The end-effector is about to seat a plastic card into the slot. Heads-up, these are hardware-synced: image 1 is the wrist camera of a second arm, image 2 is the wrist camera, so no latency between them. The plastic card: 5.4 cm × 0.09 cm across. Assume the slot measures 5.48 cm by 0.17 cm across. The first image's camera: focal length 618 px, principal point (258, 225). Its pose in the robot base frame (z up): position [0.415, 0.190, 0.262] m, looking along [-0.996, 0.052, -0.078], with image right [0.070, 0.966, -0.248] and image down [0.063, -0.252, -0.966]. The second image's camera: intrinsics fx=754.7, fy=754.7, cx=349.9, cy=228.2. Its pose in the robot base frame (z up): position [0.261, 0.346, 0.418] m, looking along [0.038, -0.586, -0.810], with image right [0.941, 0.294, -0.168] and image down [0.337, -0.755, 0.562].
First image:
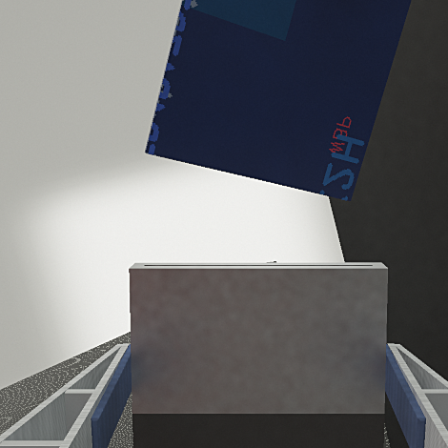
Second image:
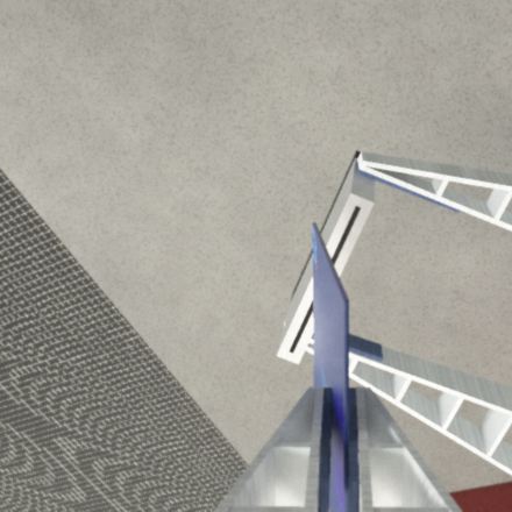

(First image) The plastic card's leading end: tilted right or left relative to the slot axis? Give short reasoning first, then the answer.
Leading end at (255, 179)
30 mm back along its center line: (289, 53)
If it were straight, that would be at (254, 49)
The difference has a component of 34.5 px right
At about 4.34 px/mm, that's 34.5 / 4.34 = 7.9 mm
Its rear end leans asin(7.9 / 30) = 15° that way, so its leading end points left
Answer: left

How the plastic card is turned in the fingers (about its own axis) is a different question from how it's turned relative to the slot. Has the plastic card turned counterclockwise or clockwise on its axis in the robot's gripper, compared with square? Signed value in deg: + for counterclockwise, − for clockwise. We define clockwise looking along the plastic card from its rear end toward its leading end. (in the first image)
+1

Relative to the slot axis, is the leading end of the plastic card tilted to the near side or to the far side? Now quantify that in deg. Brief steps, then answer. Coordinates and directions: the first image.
If it were straight, the plastic card would be seen about 88° from end-on
It's seen about 85° from end-on
Its rear end leans 88 - 85 = 3° to the near side, so its leading end points to the far side
Answer: far side, 3°

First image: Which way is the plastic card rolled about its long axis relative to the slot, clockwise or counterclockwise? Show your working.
Across its leading end, its midline runs from (150, 154) to (345, 200)
Matched to the slot, that would run from (150, 150) to (358, 207)
So it's rolled about 23° counterclockwise
Answer: counterclockwise
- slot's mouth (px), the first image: (258, 265)
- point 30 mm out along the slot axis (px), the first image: (258, 139)
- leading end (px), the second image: (314, 316)
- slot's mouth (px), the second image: (323, 282)
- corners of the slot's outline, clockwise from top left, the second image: (355, 207), (360, 209), (294, 352), (289, 350)
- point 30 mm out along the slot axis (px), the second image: (314, 331)
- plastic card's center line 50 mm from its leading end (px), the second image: (329, 379)
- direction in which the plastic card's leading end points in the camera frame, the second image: [-0.11, -0.16, 0.98]
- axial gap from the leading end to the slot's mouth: 20.6 mm
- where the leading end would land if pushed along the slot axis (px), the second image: (320, 284)
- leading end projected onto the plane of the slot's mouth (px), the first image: (255, 265)
